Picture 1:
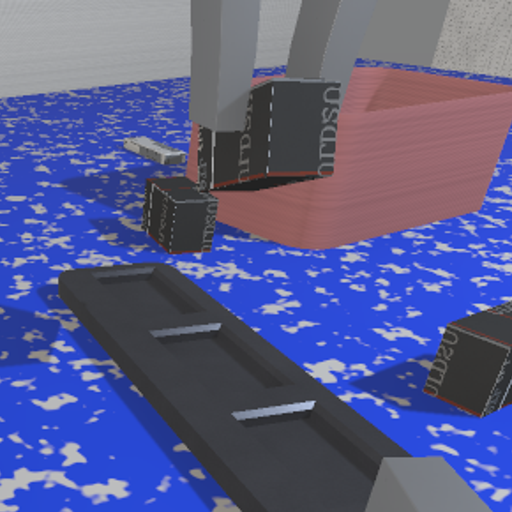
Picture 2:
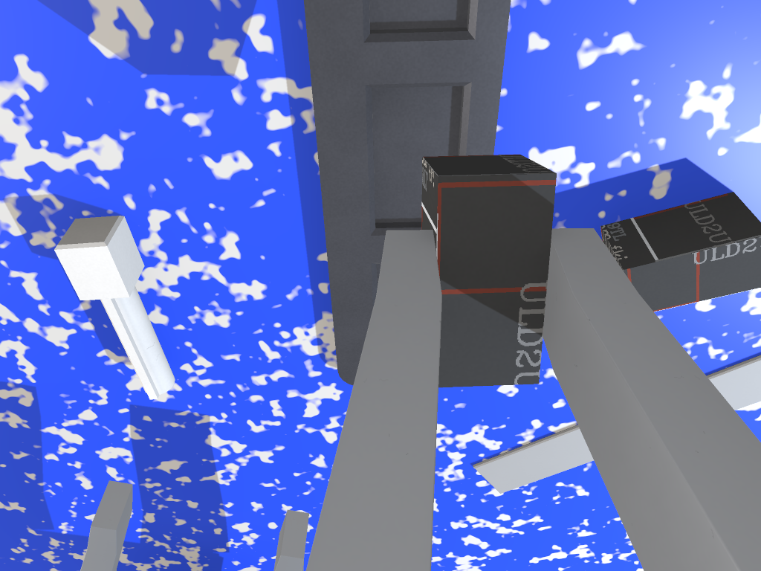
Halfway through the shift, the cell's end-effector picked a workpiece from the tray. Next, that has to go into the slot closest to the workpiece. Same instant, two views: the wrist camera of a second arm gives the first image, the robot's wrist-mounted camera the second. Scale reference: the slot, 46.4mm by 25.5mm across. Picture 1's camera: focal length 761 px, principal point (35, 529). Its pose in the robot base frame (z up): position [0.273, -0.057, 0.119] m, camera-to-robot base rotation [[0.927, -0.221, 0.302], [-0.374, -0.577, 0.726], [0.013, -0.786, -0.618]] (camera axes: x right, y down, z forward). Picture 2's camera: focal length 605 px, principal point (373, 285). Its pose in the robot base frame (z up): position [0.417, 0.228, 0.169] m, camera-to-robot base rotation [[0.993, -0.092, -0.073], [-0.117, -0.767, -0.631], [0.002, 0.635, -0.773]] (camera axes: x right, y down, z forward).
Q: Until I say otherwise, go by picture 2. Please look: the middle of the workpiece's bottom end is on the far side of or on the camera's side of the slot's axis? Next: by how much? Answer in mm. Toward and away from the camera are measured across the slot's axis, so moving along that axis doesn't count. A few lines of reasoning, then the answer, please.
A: Picture 2: leading end at (467, 250), slot at (416, 165)
Picture 1: leading end at (260, 184), slot at (217, 356)
Let g be the gap along the axis, d the offset away from picture 2's camera, and s the offset to the right in picture 2
s ≈ 9.5 mm
In picture 2 it looks 19.9 mm out along the axis: 0.48 g + 0.88 d - 0.05 s = 19.9
In picture 1 it looks 51.7 mm out along the axis: 0.91 g - 0.31 d + 0.27 s = 51.7
Solving: g = 52.2 mm, d = -5.3 mm
Final answer: 5.3 mm to the camera's side
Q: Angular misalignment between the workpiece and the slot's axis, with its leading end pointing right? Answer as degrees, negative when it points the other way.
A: -6
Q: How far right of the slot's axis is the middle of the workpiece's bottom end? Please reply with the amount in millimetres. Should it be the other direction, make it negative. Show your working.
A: Leading end at (467, 250), slot at (416, 165)
Gap along the axis ≈ 52.1 mm
Pushed straight in, it lands at (446, 144)
Its miss has a component of 32.5 px right
Scale that way ≈ 3.43 px/mm
Offset = 32.5 / 3.43 = 9.5 mm
Final answer: 9.5
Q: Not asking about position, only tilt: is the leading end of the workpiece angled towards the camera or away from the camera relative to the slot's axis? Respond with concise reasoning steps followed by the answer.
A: Leading end at (467, 250)
20 mm back along its center line: (487, 280)
If it were straight, that would be at (480, 309)
The difference has a component of 24.4 px towards the camera
At about 3.84 px/mm, that's 24.4 / 3.84 = 6.4 mm
Its rear end leans asin(6.4 / 20) = 19° that way, so its leading end points away from the camera
Final answer: Away
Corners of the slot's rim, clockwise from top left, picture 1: (155, 332), (219, 325), (288, 382), (215, 392)
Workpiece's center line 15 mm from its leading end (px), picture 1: (263, 129)
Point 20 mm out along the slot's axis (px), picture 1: (227, 298)
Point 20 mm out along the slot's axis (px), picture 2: (420, 201)
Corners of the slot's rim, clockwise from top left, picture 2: (371, 90), (465, 88), (454, 229), (375, 231)
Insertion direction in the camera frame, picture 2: [0.00, -0.63, 0.77]
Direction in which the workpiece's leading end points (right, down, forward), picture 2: [-0.04, -0.34, 0.94]
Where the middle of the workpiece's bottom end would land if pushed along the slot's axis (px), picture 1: (230, 345)
